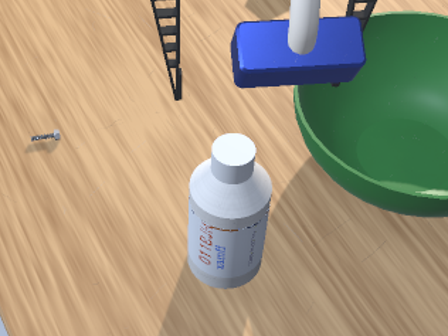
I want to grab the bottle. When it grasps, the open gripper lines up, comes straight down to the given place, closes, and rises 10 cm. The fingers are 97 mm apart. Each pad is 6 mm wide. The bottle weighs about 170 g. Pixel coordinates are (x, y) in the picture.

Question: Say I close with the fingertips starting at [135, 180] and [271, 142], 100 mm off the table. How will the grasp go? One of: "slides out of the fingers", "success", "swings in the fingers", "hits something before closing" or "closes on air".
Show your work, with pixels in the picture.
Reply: Way in: clear.
The fingers overlap it by 22 mm from their tips.
They meet a corner or a slope.
That's too steep for friction to hold.
Answer: slides out of the fingers
